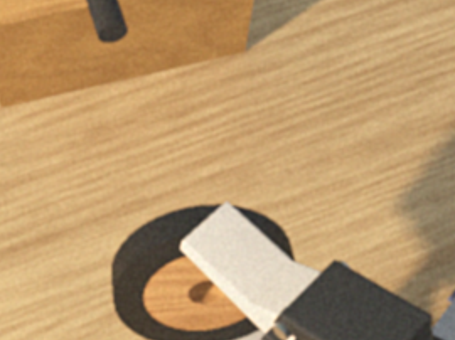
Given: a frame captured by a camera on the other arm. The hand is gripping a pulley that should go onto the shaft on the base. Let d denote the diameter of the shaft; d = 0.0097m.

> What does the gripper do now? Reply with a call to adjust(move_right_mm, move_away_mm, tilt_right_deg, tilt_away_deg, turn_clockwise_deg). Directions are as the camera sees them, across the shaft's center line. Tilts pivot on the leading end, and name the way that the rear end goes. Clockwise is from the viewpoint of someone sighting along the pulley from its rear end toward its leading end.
adjust(-3.5, -16.5, 7, 19, 0)
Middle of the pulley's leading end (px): (202, 264)
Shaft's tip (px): (113, 33)
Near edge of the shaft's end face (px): (110, 24)
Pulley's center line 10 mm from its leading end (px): (206, 292)
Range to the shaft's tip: 29.2 cm
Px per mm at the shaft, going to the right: 3.3
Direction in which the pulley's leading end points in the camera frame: [-0.12, -0.68, 0.72]
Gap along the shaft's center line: 74.1 mm
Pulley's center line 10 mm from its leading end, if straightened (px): (212, 296)
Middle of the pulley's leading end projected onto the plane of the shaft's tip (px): (133, 58)
